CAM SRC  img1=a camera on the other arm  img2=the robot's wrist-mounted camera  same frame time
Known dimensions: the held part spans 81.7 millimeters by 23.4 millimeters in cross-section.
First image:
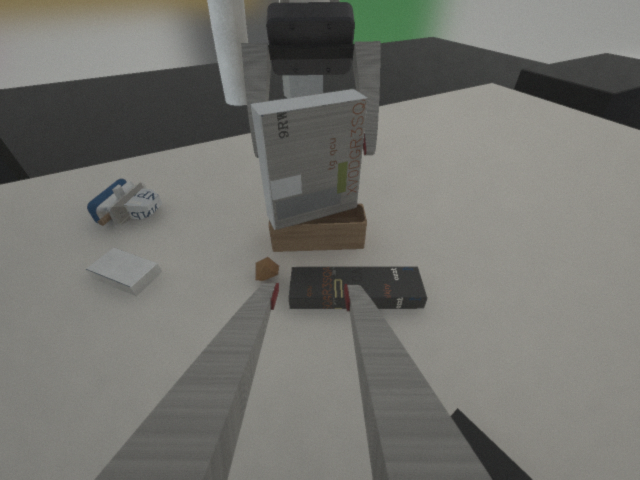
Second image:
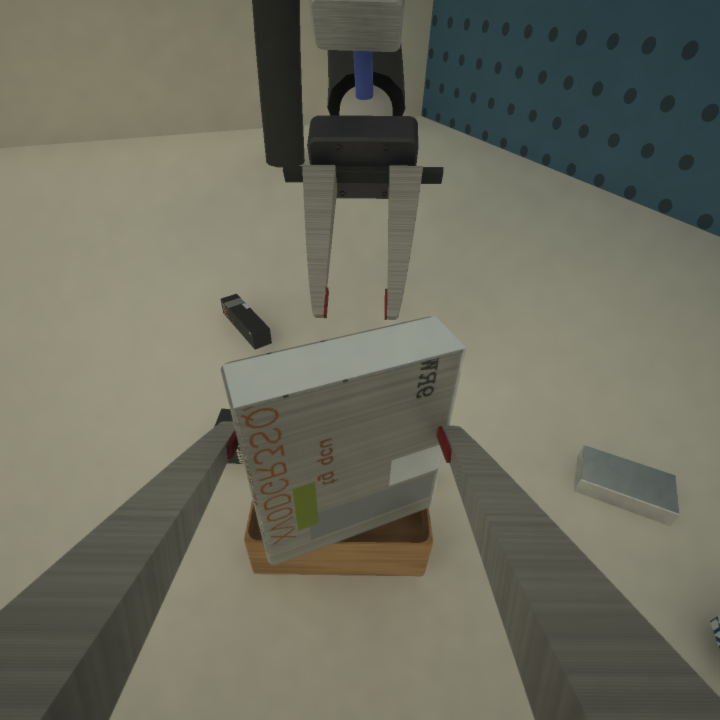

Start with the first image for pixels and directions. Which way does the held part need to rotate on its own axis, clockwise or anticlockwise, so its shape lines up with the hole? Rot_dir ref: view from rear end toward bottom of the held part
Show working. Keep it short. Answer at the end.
Across its bottom, its midline runs from (270, 222) to (352, 200)
Matched to the hole, that would run from (268, 211) to (357, 210)
So it's rolled about 22° anticlockwise
=> Clockwise
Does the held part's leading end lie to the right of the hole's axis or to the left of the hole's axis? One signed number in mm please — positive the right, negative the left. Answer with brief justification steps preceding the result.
Bottom at (313, 211), hole at (317, 214)
Gap along the axis ≈ 2.8 mm
Pushed straight in, it lands at (313, 213)
Its miss has a component of 4.0 px to the left
Scale that way ≈ 1.08 px/mm
Offset = 4.0 / 1.08 = 3.7 mm
=> -3.7
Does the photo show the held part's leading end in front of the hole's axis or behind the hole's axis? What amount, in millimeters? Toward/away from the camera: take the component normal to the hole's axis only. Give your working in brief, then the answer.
The first image: bottom at (313, 211), hole at (317, 214)
The second image: bottom at (347, 513), hole at (339, 514)
Let g be the gap along the axis, d the offset away from the first image's camera, and s the offset to the right in the first image
s ≈ -3.7 mm
In the first image it looks 3.0 mm out along the axis: 0.79 g + 0.61 d = 3.0
In the second image it looks 0.2 mm out along the axis: 0.51 g - 0.86 d + 0.04 s = 0.2
Solving: g = 2.8 mm, d = 1.3 mm
=> Behind, 1.3 mm
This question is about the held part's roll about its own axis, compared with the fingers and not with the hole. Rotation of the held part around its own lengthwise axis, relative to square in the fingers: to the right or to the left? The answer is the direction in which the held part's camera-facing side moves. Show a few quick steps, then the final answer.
Across its bottom, its midline runs from (270, 222) to (352, 200)
Square in the fingers, that would run from (268, 211) to (357, 210)
So it's rolled about 22° to the right
=> Right
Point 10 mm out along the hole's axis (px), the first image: (317, 205)
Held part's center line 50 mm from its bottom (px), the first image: (312, 162)
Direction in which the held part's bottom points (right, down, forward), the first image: [-0.01, 0.73, 0.68]
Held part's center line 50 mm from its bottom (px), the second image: (347, 447)
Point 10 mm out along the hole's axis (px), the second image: (339, 503)
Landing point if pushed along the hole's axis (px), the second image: (347, 517)
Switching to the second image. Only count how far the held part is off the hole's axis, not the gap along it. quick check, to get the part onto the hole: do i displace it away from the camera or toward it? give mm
away from the camera, 1.4 mm
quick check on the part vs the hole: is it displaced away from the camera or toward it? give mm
toward the camera, 1.4 mm
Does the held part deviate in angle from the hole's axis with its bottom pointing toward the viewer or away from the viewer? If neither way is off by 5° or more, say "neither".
neither
